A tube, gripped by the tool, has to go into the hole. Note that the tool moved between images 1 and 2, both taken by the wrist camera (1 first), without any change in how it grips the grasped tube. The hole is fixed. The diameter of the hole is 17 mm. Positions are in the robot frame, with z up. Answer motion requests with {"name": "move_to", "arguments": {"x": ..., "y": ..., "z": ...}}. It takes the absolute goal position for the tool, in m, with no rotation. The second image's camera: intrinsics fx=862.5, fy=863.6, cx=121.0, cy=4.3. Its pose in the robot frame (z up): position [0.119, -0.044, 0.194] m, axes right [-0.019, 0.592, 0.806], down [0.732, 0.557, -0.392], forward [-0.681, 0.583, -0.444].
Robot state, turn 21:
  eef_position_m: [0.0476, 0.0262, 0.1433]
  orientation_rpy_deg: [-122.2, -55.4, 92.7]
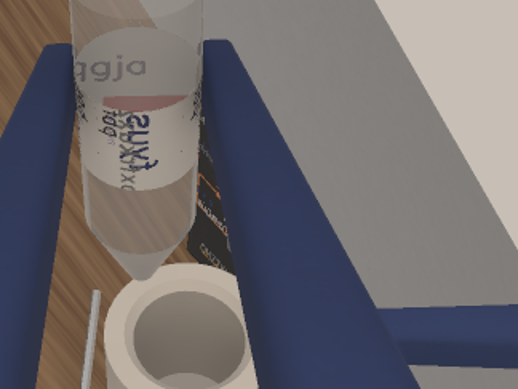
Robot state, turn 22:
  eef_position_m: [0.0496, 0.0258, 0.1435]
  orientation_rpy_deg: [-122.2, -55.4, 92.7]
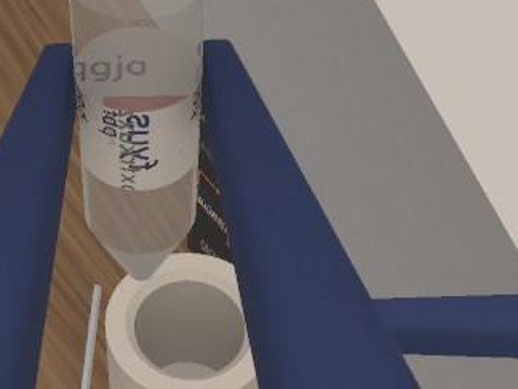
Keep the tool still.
{"name": "move_to", "arguments": {"x": 0.0496, "y": 0.0258, "z": 0.1435}}

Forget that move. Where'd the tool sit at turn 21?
[0.0476, 0.0262, 0.1433]

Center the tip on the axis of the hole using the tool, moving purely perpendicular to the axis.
{"name": "move_to", "arguments": {"x": 0.0509, "y": 0.0296, "z": 0.1496}}
